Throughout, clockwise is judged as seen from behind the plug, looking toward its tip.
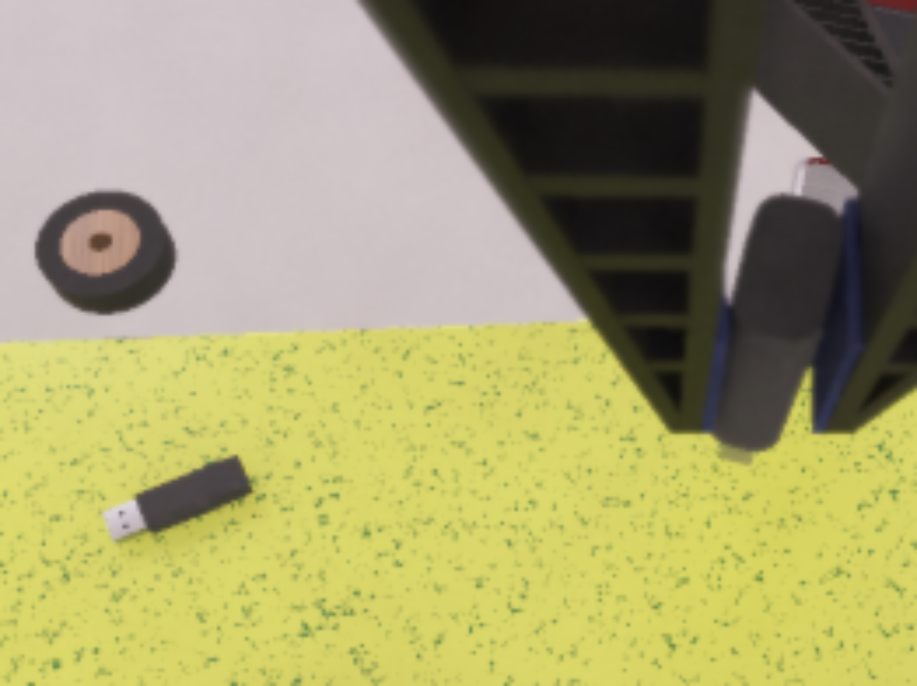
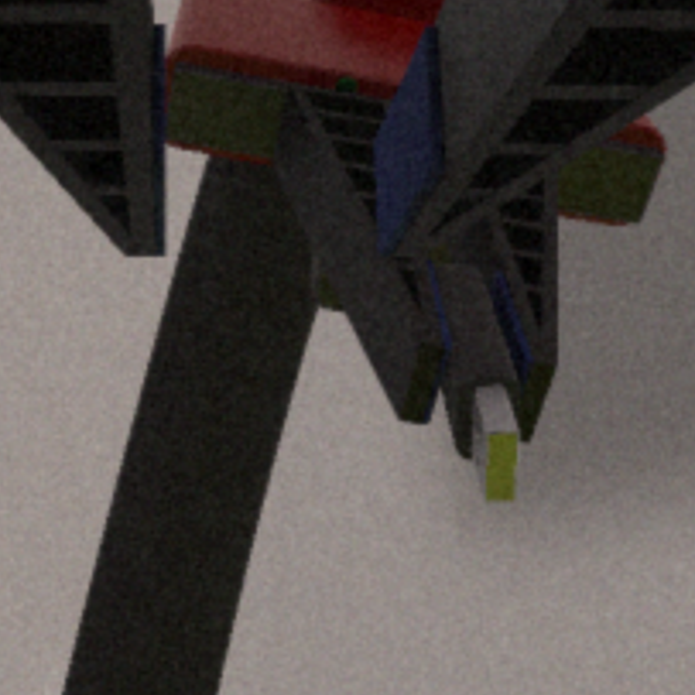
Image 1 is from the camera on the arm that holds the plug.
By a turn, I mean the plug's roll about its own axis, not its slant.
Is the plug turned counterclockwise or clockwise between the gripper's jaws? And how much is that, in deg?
Clockwise, 14°

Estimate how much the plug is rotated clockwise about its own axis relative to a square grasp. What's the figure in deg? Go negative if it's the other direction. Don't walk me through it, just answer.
+14
